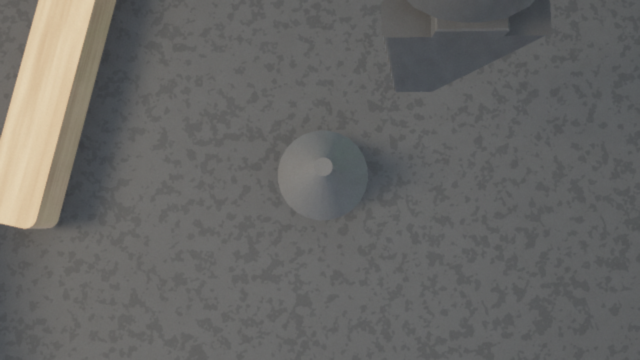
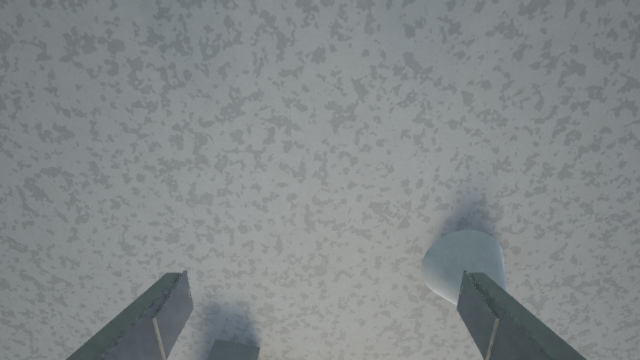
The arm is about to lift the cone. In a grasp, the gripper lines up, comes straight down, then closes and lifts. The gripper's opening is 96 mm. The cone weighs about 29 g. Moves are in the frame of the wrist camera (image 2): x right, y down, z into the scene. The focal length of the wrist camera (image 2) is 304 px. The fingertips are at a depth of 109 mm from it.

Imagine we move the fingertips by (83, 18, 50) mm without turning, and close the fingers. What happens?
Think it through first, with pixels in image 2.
Open fingertips: (389, 289) and (574, 289)
Their height above the table: 26 mm
Way in: clear.
The fingers overlap it by 17 mm from their tips.
Width at the pads: 24 mm
Once gripped, the pads press on it about 25° from head-on.
Weight: about 29 g
Center of mass: (471, 279), 3 mm horizontally from the middle of where it's gripped
The pads can hold that.
Answer: It's held firmly, and lifts cleanly.

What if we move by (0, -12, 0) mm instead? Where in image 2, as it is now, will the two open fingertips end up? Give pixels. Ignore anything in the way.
(190, 255) and (459, 255)

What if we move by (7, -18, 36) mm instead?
(237, 224) and (439, 224)

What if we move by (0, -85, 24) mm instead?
(213, 74) and (434, 73)

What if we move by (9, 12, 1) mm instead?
(216, 321) and (484, 321)
